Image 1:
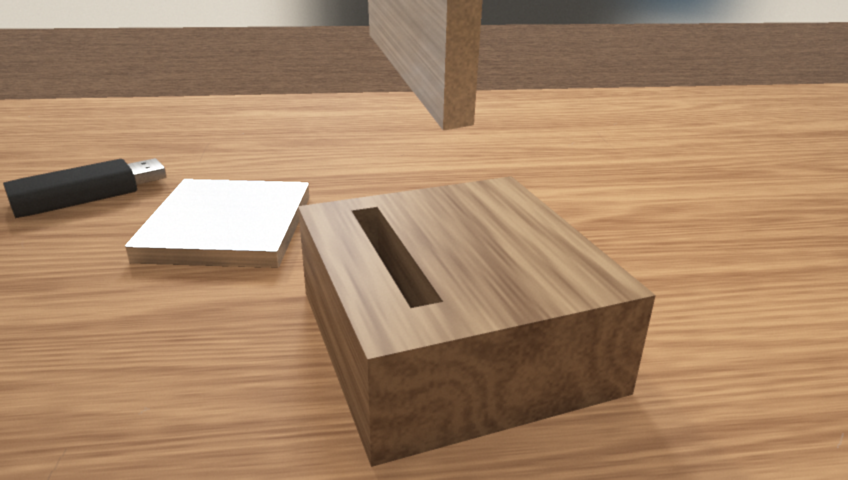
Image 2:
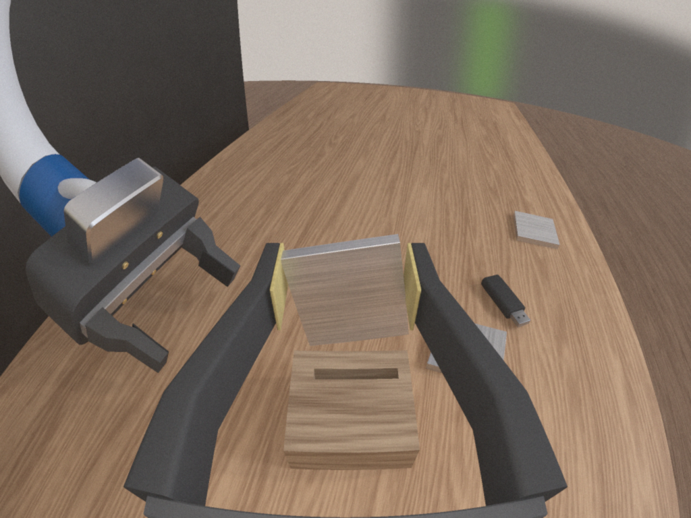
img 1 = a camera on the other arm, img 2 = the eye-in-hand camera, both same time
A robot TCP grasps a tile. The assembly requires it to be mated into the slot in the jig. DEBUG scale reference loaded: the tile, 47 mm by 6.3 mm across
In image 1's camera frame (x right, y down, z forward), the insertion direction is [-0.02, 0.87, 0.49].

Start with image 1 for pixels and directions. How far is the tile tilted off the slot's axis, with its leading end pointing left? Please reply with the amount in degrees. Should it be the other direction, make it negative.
-1
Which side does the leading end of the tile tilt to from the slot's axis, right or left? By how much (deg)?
Right, 1°
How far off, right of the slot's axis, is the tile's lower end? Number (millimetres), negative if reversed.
+5.4
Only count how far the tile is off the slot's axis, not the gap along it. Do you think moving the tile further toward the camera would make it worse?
No
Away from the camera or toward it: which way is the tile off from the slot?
away
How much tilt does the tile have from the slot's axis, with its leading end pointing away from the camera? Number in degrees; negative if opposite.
+11
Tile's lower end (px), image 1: [415, 75]
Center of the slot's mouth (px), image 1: [391, 250]
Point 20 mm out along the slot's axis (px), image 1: [390, 173]
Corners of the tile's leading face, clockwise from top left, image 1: [369, 36], [394, 32], [474, 125], [442, 131]
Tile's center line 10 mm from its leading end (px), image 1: [415, 29]
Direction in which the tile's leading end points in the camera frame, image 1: [-0.01, 0.77, 0.64]
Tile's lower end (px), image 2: [358, 336]
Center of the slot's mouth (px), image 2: [356, 374]
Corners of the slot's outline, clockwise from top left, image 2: [313, 368], [397, 368], [398, 378], [313, 379]
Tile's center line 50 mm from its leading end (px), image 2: [339, 249]
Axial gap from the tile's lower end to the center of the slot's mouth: 41.5 mm
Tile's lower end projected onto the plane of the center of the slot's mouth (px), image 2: [356, 382]
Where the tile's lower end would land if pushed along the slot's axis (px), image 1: [414, 246]
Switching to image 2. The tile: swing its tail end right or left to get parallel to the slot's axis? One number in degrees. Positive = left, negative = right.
-10
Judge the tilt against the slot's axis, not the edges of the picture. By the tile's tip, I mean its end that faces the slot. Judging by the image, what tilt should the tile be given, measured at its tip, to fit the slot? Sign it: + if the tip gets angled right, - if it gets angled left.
-10°
